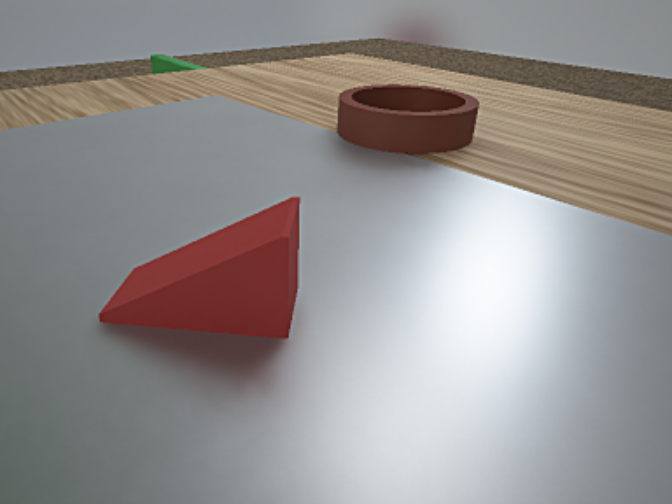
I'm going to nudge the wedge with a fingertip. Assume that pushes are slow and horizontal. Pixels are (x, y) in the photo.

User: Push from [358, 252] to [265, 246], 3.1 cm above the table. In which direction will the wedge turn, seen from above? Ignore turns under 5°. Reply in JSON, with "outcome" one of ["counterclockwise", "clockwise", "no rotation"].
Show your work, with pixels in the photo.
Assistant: In the photo, it goes mostly left.
The center of mass is at [227, 275]. Projected to the push's height, it's at [223, 224].
The push's line passes below the center of mass.
Pushing left, below the center of mass, turns it clockwise.
Answer: {"outcome": "clockwise"}
